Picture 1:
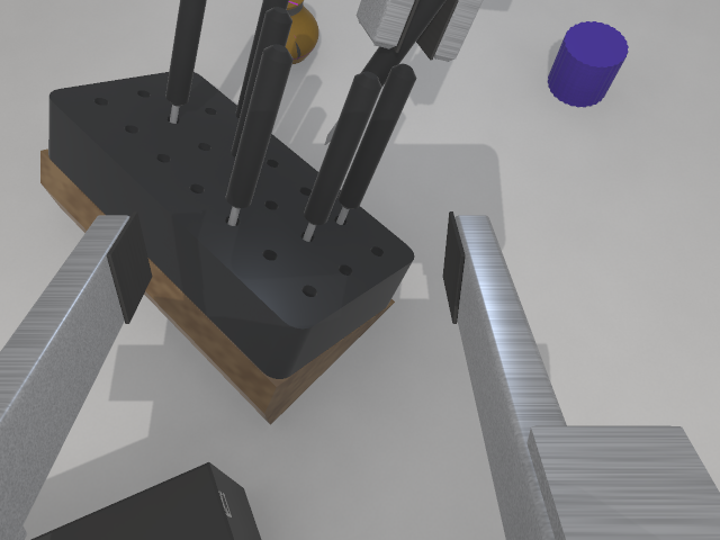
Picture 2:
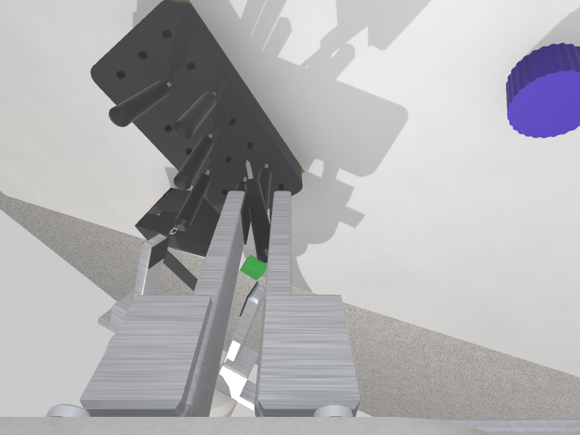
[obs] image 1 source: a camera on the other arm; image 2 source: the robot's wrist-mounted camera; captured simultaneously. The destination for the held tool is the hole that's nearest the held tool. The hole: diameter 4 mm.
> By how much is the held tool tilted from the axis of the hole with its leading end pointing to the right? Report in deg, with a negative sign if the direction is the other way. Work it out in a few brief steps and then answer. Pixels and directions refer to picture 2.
Leading end at (247,160)
50 mm back along its center line: (261,230)
If it were straight, that would be at (230,221)
The difference has a component of 33.2 px to the right
At about 2.86 px/mm, that's 33.2 / 2.86 = 11.6 mm
Its back end leans asin(11.6 / 50) = 13° that way, so its leading end points to the left
Answer: -13
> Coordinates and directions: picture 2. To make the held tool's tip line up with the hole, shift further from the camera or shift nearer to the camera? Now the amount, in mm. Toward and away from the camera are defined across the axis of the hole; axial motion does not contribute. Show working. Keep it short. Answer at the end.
Picture 2: leading end at (247,160), hole at (250,145)
Picture 1: leading end at (324,144), hole at (305,191)
Let g be the gap along the axis, d the offset away from picture 2's camera, and s the offset to the right in picture 2
s ≈ 0.5 mm
In picture 2 it looks 7.1 mm out along the axis: 0.39 g + 0.92 d = 7.1
In picture 1 it looks 14.3 mm out along the axis: 0.82 g - 0.57 d + 0.07 s = 14.3
Solving: g = 17.6 mm, d = 0.3 mm
Answer: nearer, 0.3 mm
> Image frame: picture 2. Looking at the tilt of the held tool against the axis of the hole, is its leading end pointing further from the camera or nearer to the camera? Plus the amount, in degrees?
nearer, 1°
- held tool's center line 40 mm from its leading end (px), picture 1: (408,29)
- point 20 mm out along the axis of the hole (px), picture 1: (325,136)
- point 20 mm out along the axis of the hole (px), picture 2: (245,161)
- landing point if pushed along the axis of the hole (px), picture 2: (251,146)
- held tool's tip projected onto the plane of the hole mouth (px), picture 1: (307,192)
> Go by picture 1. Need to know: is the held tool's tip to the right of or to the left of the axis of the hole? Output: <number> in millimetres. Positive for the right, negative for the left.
+0.6
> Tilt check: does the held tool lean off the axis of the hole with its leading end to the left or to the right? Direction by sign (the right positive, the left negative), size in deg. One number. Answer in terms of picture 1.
-14
